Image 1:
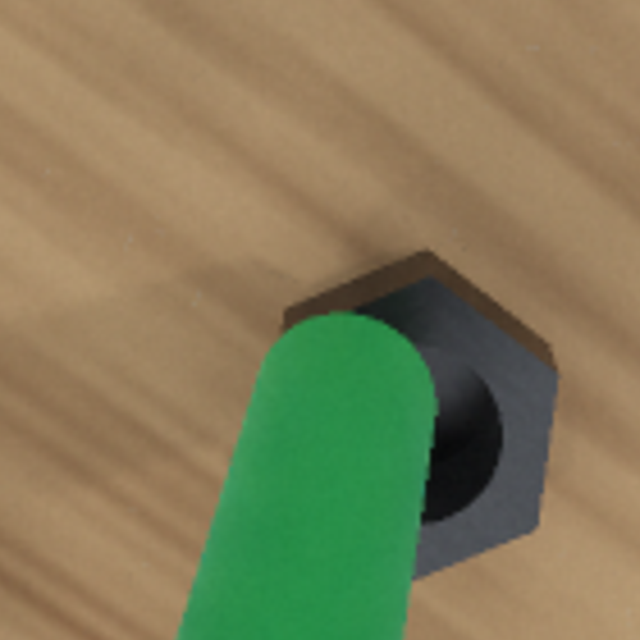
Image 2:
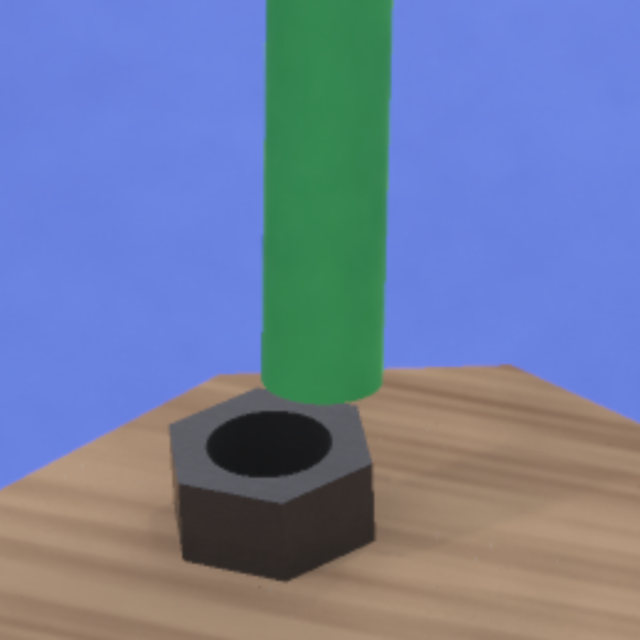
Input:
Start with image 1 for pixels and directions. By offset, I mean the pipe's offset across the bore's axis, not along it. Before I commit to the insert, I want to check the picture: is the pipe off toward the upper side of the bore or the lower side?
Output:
It's off toward the upper side in the picture.

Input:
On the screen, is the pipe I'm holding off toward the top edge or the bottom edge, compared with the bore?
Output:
top

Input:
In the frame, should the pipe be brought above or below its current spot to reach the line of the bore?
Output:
Below

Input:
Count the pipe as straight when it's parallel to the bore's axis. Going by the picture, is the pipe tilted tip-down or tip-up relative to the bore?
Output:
tip-up

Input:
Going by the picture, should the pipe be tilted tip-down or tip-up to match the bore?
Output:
tip-down

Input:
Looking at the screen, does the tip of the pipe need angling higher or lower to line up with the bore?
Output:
Lower

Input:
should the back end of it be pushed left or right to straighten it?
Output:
right

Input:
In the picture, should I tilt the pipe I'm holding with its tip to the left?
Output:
Yes

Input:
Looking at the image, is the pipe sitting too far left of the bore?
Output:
Yes

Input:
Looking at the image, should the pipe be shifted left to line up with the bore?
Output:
No
